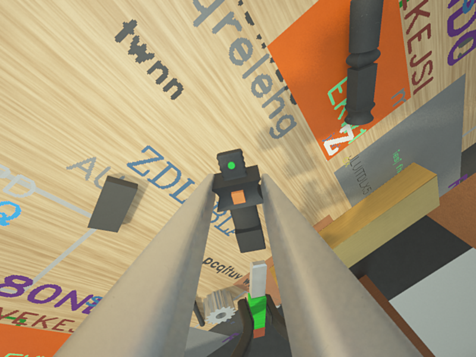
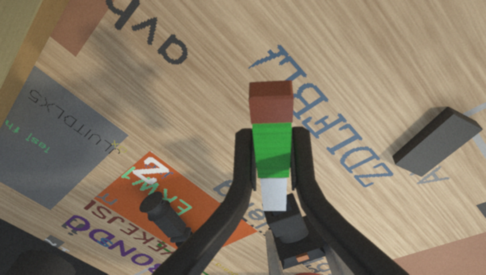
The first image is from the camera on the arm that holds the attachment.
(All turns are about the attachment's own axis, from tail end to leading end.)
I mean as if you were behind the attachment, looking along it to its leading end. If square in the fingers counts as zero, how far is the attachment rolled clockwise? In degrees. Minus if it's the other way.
0
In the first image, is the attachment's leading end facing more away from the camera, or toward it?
Away
